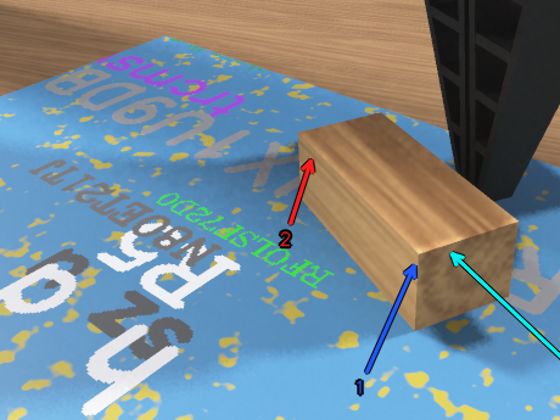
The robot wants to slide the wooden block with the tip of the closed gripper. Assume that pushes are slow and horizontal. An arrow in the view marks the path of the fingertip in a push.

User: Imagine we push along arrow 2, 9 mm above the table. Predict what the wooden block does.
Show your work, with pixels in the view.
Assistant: The push goes from [290, 223] to [310, 161].
In the view, it goes mostly up.
The center of mass is at [395, 208]. Projected to the push's height, it's at [395, 218].
The push's line passes left of the center of mass.
Pushing up, left of the center of mass, turns it clockwise.
Answer: It slides, and turns clockwise by about 15° (seen from above).
